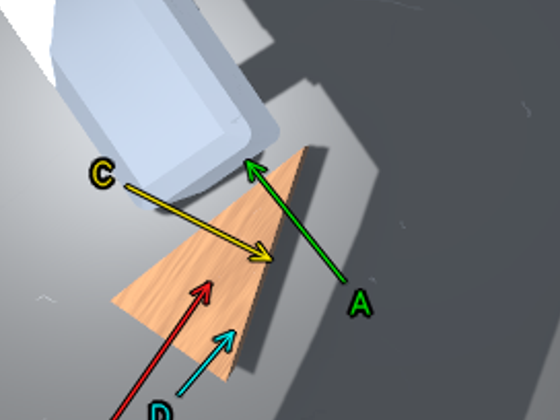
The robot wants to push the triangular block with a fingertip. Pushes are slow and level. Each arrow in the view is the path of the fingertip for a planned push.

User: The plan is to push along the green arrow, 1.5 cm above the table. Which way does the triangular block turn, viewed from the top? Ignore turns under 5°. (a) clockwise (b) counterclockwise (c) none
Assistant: b
